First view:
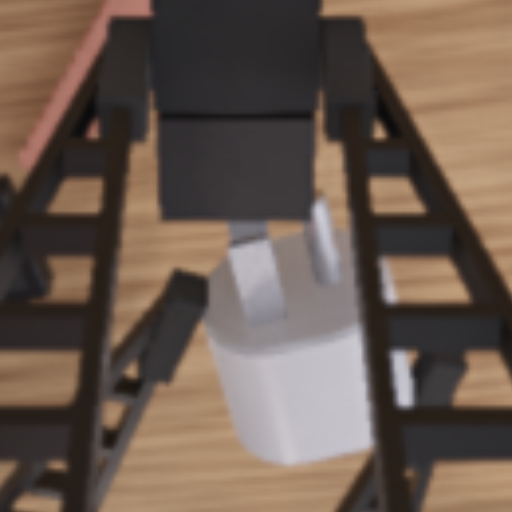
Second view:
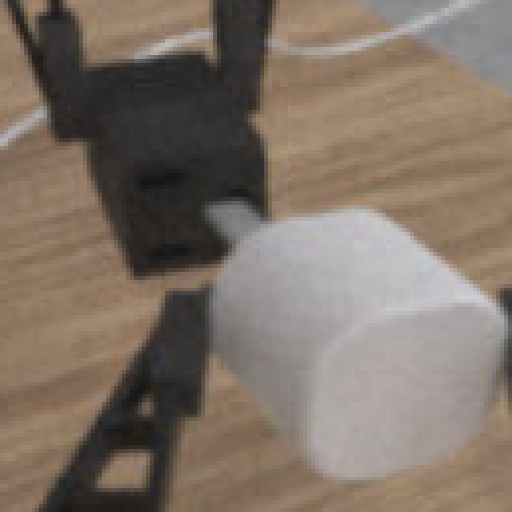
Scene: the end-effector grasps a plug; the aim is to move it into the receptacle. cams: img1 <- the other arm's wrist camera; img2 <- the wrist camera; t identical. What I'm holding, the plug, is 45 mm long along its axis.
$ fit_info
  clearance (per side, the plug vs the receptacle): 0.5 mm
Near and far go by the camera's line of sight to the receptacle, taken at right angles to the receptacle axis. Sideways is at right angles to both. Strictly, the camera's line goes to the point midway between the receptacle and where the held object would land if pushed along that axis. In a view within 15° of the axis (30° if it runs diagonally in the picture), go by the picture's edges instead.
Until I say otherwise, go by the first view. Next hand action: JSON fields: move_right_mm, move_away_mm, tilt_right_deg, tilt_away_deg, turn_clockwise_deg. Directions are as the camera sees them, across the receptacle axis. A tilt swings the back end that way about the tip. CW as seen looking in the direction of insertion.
{"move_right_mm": -5.8, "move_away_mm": -2.4, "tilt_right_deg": -11, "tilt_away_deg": 0, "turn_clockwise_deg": -7}
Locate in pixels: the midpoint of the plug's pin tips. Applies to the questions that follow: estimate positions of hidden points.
[274, 204]
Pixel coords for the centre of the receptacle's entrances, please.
[236, 177]
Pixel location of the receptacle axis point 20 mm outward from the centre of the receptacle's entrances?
[236, 274]
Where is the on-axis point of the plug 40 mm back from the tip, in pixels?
[316, 378]
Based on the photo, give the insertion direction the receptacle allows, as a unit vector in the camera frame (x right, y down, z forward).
[0.00, -0.84, -0.55]
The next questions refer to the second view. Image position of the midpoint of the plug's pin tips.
[249, 240]
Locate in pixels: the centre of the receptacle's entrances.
[198, 211]
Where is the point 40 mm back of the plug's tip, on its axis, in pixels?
[389, 371]
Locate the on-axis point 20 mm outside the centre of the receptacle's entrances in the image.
[232, 274]
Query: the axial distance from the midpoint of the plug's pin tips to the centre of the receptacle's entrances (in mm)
7.4 mm
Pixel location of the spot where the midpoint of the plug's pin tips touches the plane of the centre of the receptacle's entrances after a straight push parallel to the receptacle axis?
[236, 218]
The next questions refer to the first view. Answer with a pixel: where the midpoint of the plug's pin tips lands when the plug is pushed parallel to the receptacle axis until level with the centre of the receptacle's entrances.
[274, 167]
